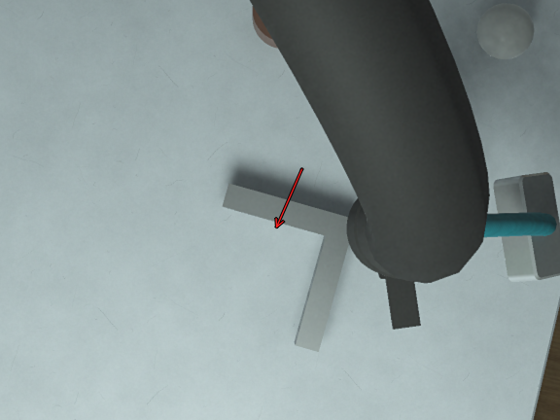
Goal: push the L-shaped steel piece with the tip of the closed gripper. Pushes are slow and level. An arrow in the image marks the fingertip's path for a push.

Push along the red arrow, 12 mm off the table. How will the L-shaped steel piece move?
It slides, and turns counterclockwise by about 20° (seen from above).

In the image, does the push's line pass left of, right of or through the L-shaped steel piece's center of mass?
Left of it

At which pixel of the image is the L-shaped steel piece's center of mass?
[303, 249]

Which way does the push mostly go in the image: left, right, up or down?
down
